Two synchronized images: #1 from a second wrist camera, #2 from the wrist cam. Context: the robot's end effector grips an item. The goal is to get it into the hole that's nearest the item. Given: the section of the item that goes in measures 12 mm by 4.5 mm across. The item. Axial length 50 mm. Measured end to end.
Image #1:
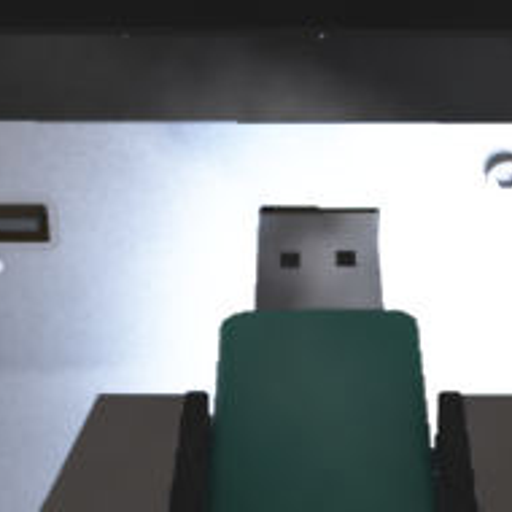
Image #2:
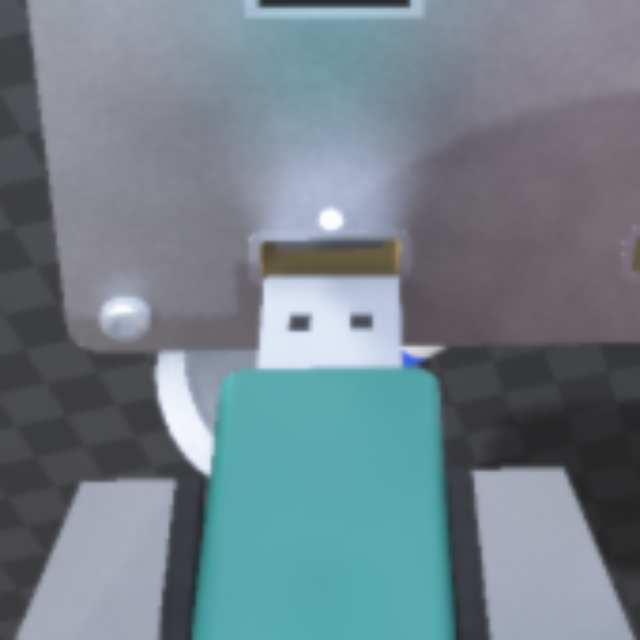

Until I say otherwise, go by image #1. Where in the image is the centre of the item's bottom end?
x=317, y=227

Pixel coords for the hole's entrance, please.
x=319, y=225

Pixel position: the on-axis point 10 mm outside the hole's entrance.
x=318, y=298

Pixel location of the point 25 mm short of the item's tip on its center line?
x=321, y=480

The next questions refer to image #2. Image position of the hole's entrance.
x=330, y=258

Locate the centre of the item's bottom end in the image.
x=331, y=294

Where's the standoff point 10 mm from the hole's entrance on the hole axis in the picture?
x=330, y=354

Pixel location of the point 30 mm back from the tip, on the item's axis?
x=325, y=604

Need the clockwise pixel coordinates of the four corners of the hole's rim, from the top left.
x=260, y=240, x=400, y=238, x=398, y=276, x=260, y=278

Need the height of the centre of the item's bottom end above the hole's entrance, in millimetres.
2 mm

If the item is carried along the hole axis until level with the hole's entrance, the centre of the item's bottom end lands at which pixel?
x=331, y=272

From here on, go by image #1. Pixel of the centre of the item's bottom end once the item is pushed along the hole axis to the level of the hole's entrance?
x=317, y=210

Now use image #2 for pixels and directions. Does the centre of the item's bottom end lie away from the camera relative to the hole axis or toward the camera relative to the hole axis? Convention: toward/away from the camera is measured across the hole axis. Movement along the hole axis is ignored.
Away

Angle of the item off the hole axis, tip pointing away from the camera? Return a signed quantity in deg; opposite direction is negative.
9

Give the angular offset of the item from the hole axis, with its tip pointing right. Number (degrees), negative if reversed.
1

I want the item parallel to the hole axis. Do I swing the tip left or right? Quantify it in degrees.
Left, 1°

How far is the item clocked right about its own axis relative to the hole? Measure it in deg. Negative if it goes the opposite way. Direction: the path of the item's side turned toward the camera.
0

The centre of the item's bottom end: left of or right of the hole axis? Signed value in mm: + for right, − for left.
0
